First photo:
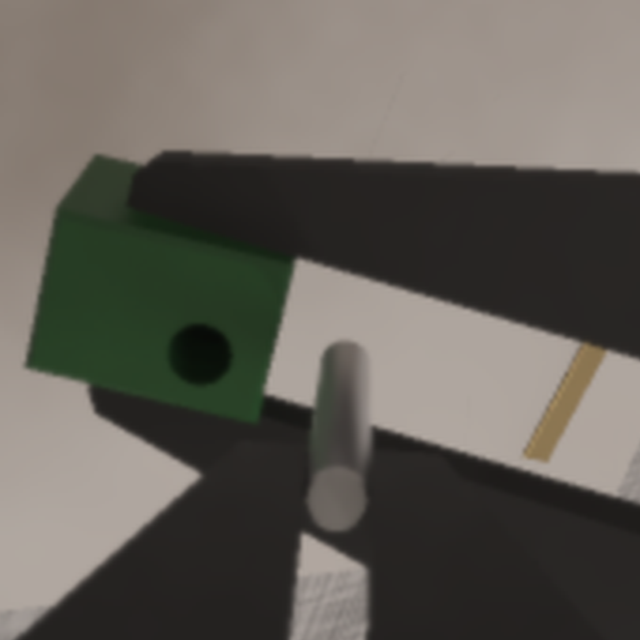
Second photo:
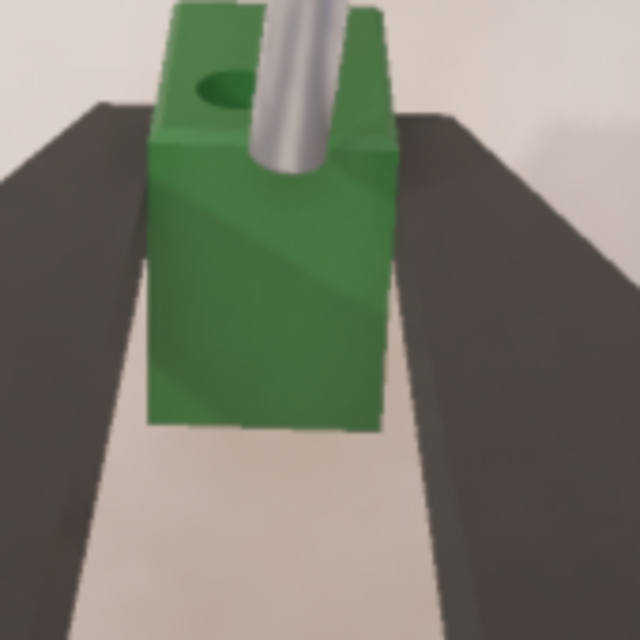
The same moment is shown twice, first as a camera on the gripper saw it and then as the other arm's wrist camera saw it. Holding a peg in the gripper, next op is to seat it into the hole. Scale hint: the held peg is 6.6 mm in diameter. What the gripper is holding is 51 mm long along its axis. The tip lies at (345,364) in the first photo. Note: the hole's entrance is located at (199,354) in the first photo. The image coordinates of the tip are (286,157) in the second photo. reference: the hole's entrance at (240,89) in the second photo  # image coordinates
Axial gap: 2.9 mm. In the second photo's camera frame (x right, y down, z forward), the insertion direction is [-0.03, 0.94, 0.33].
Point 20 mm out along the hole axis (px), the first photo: (181,412)
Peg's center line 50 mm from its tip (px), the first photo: (337,496)
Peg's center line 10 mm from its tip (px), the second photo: (301,48)
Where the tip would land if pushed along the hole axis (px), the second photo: (285,188)
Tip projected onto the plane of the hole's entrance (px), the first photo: (345,357)

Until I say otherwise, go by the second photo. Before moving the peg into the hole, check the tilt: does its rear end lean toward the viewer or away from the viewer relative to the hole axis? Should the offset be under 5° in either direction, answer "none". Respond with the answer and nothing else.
none

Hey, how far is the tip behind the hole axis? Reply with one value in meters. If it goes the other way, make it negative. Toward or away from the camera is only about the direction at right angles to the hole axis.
-0.0184
